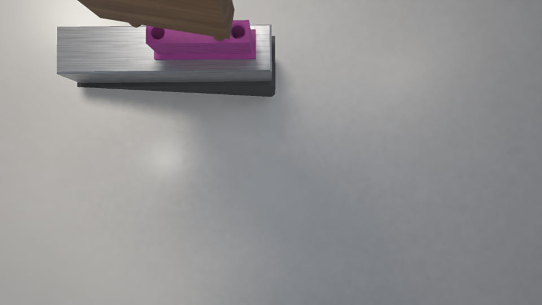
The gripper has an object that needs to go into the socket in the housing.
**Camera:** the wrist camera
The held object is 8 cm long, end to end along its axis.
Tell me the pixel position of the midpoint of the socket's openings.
(197, 31)
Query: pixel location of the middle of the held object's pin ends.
(178, 28)
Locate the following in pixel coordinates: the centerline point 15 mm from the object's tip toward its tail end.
(164, 9)
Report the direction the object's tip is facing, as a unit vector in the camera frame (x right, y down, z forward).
[-0.01, -0.01, 1.00]
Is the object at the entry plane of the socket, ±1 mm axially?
no
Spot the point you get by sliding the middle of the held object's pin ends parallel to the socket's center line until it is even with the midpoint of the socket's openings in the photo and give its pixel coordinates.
(181, 32)
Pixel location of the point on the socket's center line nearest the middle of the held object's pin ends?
(194, 27)
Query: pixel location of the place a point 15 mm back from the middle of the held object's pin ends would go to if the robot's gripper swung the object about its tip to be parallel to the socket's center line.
(163, 8)
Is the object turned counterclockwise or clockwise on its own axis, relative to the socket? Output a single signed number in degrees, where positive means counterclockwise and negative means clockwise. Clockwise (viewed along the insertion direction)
-9
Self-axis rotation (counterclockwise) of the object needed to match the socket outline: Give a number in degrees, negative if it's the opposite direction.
9
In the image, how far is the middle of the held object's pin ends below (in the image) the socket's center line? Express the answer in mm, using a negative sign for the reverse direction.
0.5
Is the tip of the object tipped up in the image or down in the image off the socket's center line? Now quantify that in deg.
2 deg up
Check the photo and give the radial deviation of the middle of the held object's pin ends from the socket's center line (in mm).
6.8
